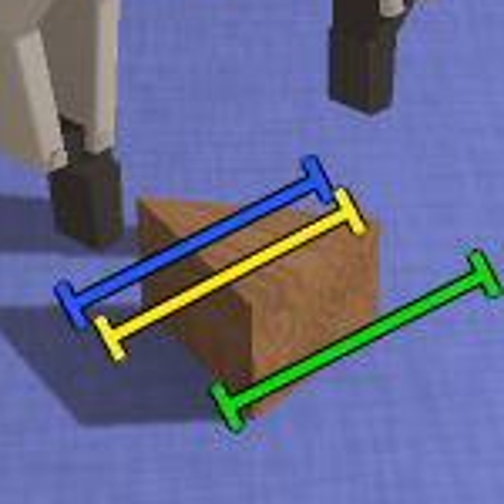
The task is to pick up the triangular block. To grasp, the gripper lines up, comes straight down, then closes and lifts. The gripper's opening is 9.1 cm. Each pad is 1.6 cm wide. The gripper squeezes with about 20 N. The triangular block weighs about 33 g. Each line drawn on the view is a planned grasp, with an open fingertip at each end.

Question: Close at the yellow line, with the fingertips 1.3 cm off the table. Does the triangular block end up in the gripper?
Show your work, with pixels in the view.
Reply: Open fingertips: [109, 337] and [349, 211]
Way in: clear.
The fingers overlap it by 2.1 cm from their tips.
Width at the pads: 2.5 cm
Once gripped, the pads press on it about 25° from head-on.
Weight: about 33 g
Center of mass: [256, 294], 1.7 cm horizontally from the middle of where it's gripped
The pads can hold that.
Answer: Yes.
